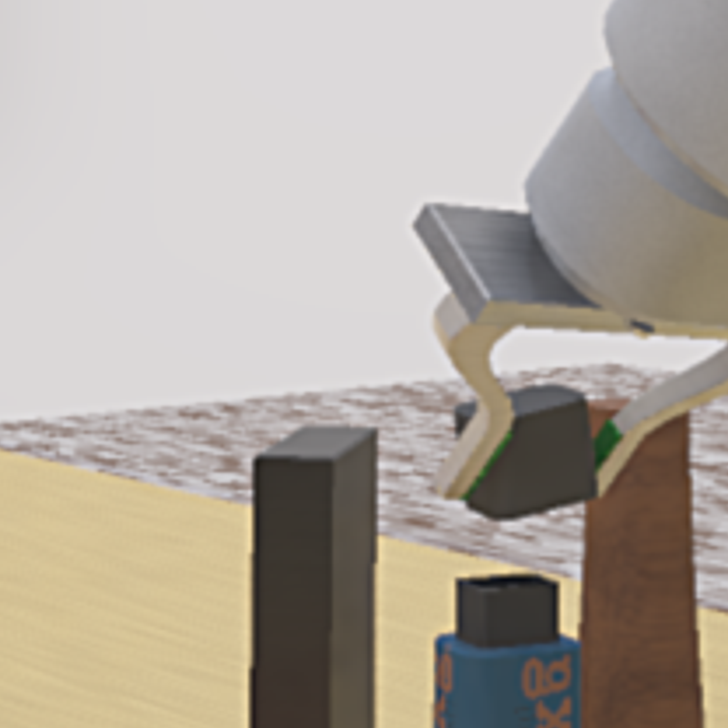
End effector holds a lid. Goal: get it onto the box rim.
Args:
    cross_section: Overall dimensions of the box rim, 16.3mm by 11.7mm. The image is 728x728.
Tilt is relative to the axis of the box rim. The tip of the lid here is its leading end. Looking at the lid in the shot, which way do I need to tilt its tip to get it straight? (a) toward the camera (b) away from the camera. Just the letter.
a
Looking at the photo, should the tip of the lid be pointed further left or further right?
It should be pointed further left.
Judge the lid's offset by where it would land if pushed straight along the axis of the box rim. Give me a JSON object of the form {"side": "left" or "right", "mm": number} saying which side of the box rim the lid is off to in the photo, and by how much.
{"side": "right", "mm": 4}
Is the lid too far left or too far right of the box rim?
right
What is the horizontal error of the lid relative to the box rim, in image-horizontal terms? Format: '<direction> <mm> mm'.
right 4 mm
